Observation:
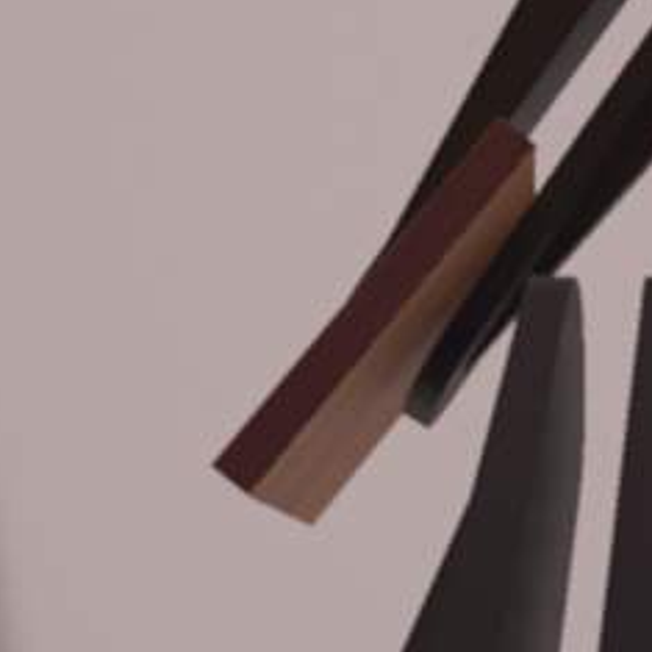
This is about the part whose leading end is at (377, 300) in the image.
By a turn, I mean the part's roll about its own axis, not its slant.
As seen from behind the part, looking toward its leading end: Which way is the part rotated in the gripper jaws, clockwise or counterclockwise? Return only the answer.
Counterclockwise

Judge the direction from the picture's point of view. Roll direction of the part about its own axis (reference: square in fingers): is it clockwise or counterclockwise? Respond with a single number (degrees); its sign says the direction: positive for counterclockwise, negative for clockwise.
-6
